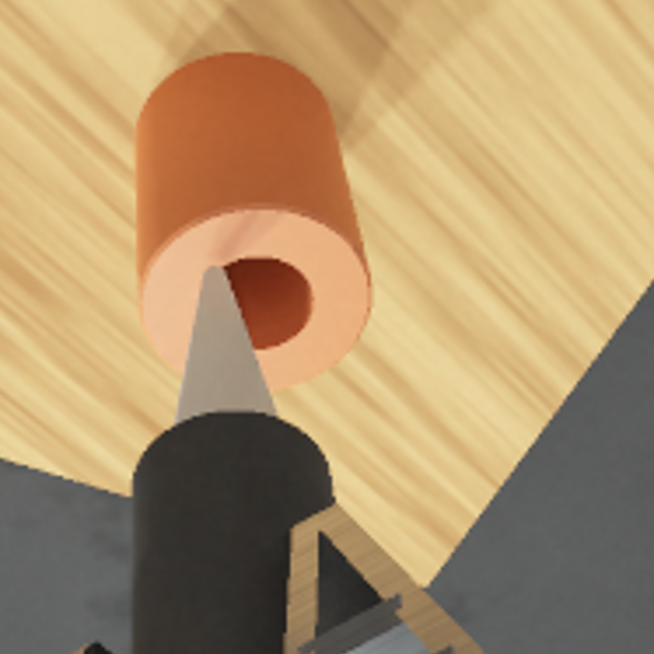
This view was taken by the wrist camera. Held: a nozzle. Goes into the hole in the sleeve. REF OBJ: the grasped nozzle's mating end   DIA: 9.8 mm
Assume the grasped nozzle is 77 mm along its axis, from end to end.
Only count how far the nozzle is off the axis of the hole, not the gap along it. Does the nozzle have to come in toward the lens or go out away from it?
out

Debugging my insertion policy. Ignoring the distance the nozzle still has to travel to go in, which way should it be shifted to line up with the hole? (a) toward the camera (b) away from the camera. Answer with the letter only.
b

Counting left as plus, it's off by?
3.3 mm
